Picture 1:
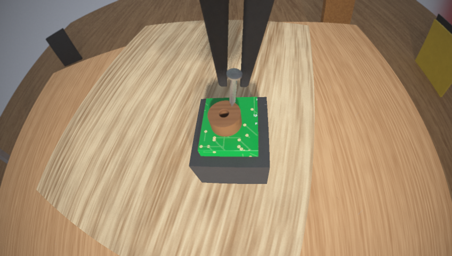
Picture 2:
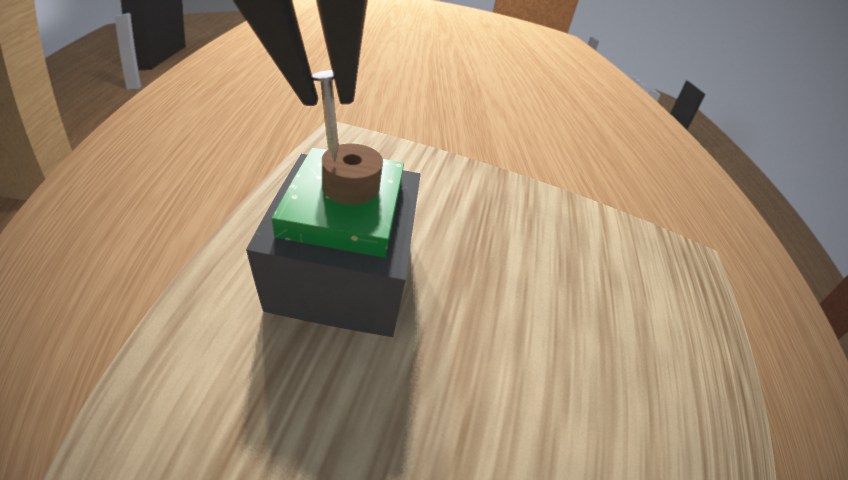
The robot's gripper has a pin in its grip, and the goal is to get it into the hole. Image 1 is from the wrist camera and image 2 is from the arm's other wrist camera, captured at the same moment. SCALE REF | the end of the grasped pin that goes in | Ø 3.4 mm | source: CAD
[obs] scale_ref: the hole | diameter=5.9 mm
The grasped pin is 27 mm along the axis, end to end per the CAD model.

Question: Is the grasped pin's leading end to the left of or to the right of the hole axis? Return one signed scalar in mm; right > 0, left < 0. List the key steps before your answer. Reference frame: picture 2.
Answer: Tip at (335, 161), hole at (352, 159)
Gap along the axis ≈ 1.1 mm
Pushed straight in, it lands at (334, 164)
Its miss has a component of 17.2 px left
Scale that way ≈ 3.22 px/mm
Offset = 17.2 / 3.22 = 5.3 mm
So: -5.3

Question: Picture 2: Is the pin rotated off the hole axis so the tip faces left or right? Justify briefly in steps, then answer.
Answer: Tip at (335, 161)
20 mm back along its center line: (328, 99)
If it were straight, that would be at (337, 101)
The difference has a component of 10.0 px left
At about 3.6 px/mm, that's 10.0 / 3.6 = 2.8 mm
Its tail end leans asin(2.8 / 20) = 8° that way, so its tip points right
So: right

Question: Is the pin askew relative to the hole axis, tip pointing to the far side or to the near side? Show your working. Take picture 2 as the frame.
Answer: Tip at (335, 161)
20 mm back along its center line: (328, 99)
If it were straight, that would be at (337, 101)
The difference has a component of 3.0 px to the far side
At about 1.49 px/mm, that's 3.0 / 1.49 = 2.0 mm
Its tail end leans asin(2.0 / 20) = 6° that way, so its tip points to the near side
So: near side

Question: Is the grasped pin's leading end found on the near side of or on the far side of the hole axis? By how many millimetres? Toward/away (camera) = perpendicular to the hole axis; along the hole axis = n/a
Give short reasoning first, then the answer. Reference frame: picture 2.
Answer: Picture 2: tip at (335, 161), hole at (352, 159)
Picture 1: tip at (231, 106), hole at (223, 113)
Let g be the gap along the axis, d the offset away from picture 2's camera, and s the offset to the right in picture 2
s ≈ -5.3 mm
In picture 2 it looks -0.8 mm out along the axis: 0.83 g + 0.55 d + 0.01 s = -0.8
In picture 1 it looks 2.9 mm out along the axis: 0.62 g - 0.78 d + 0.04 s = 2.9
Solving: g = 1.1 mm, d = -3.1 mm
So: 3.1 mm to the near side
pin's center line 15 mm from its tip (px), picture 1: (233, 89)
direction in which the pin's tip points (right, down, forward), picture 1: [-0.02, 0.48, 0.88]
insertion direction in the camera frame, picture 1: [0.13, 0.54, 0.83]
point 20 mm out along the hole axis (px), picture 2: (357, 101)
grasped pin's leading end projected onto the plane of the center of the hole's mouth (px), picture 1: (232, 107)

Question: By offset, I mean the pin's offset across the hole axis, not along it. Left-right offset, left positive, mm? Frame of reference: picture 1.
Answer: -5.4 mm

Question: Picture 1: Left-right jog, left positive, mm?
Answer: 5.4 mm
